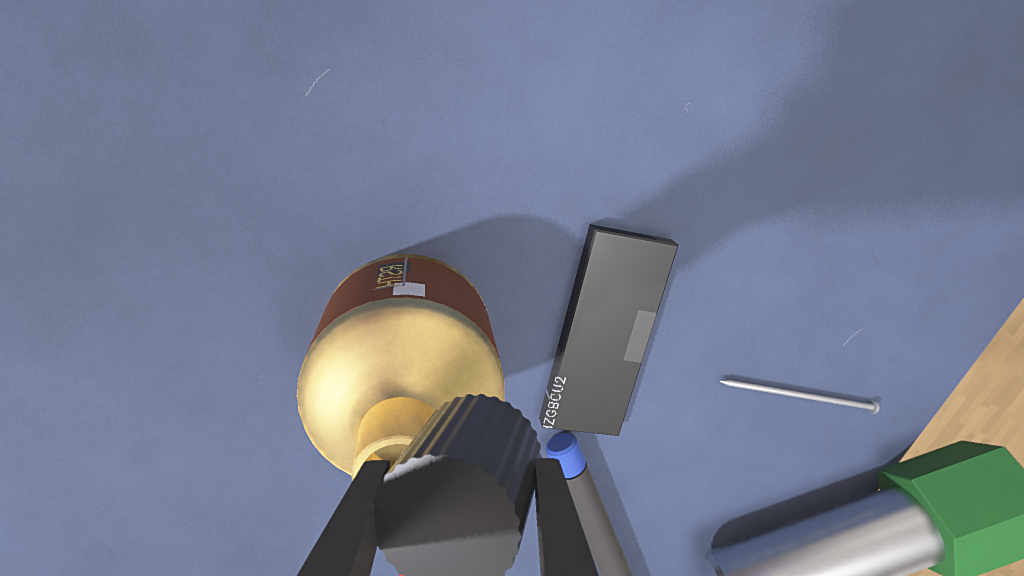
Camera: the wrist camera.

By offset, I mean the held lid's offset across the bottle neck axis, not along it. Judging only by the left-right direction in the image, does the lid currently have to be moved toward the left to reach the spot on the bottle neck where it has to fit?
Yes
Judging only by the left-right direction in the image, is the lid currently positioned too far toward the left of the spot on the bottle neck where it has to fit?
No
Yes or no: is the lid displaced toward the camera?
Yes
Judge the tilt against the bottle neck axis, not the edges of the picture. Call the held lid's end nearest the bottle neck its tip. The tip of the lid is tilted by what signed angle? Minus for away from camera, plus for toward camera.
-9°
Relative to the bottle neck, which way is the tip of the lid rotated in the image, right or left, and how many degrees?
Right, 18 degrees
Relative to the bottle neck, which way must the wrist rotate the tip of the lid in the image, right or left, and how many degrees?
Left, 18 degrees
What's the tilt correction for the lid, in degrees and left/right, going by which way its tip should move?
18° left
